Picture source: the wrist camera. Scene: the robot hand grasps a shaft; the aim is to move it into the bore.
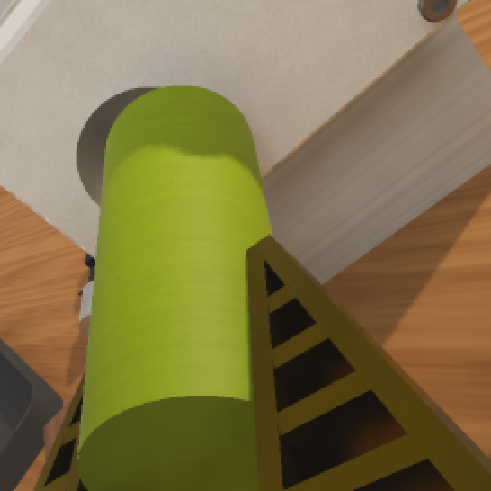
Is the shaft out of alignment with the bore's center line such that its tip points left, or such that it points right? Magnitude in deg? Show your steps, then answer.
Tip at (179, 157)
50 mm back along its center line: (188, 335)
If it were straight, that would be at (199, 310)
The difference has a component of 12.8 px left
At about 6.71 px/mm, that's 12.8 / 6.71 = 1.9 mm
Its back end leans asin(1.9 / 50) = 2° that way, so its tip points right
Answer: right, 2 degrees
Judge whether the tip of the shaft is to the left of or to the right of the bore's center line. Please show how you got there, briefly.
Tip at (179, 157), bore at (149, 161)
Gap along the axis ≈ 7.7 mm
Pushed straight in, it lands at (177, 141)
Its miss has a component of 29.8 px right
Scale that way ≈ 4.7 px/mm
Offset = 29.8 / 4.7 = 6.3 mm
Answer: right
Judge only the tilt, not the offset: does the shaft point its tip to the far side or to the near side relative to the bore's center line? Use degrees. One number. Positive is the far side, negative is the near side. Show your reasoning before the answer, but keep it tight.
Tip at (179, 157)
50 mm back along its center line: (188, 335)
If it were straight, that would be at (199, 310)
The difference has a component of 24.9 px to the far side
At about 5.19 px/mm, that's 24.9 / 5.19 = 4.8 mm
Its back end leans asin(4.8 / 50) = 6° that way, so its tip points to the near side
Answer: -6
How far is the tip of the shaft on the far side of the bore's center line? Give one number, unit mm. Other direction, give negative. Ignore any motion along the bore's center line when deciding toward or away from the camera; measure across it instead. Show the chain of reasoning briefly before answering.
Tip at (179, 157), bore at (149, 161)
Gap along the axis ≈ 7.7 mm
Pushed straight in, it lands at (177, 141)
Its miss has a component of 16.5 px to the near side
Scale that way ≈ 4.47 px/mm
Offset = 16.5 / 4.47 = 3.7 mm
Answer: -3.7
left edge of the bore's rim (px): (77, 168)
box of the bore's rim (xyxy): [76, 87, 222, 224]
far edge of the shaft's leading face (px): (184, 219)
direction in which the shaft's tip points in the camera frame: [0.00, -0.75, 0.67]
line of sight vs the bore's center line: 26 degrees
